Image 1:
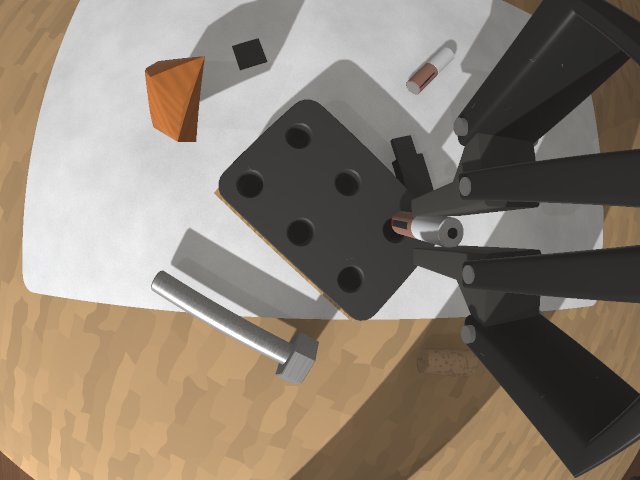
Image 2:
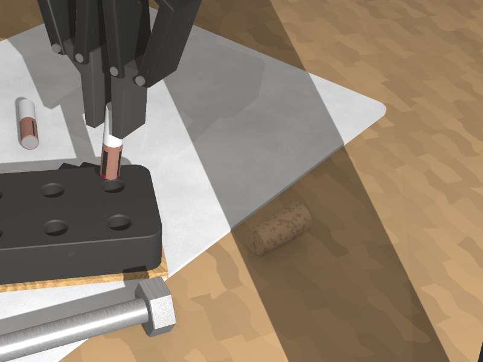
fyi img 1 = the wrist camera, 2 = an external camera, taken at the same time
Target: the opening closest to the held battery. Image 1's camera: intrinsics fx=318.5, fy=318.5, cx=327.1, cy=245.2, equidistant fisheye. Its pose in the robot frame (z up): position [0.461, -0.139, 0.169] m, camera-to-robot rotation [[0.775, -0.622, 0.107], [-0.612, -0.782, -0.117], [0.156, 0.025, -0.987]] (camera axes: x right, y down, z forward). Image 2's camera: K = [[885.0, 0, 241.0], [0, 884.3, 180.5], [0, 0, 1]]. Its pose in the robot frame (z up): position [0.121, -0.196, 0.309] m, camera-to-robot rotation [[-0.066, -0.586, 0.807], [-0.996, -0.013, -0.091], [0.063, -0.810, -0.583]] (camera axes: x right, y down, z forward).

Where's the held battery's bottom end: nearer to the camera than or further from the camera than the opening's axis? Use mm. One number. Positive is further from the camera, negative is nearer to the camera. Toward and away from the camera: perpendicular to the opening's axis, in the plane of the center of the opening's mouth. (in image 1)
1.1
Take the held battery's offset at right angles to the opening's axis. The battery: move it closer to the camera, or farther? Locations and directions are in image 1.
Closer
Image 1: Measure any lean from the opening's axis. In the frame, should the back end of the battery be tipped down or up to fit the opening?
up
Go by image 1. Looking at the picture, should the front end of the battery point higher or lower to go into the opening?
lower
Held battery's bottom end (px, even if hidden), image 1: x=401, y=222
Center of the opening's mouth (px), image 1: x=395, y=229
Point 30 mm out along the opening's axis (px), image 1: x=422, y=227
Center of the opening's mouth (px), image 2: x=113, y=185
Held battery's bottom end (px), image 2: x=109, y=173
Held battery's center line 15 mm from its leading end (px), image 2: x=111, y=151
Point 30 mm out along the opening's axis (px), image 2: x=112, y=138
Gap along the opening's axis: 6.0 mm
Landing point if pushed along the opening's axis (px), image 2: x=109, y=183
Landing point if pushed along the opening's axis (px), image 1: x=396, y=223
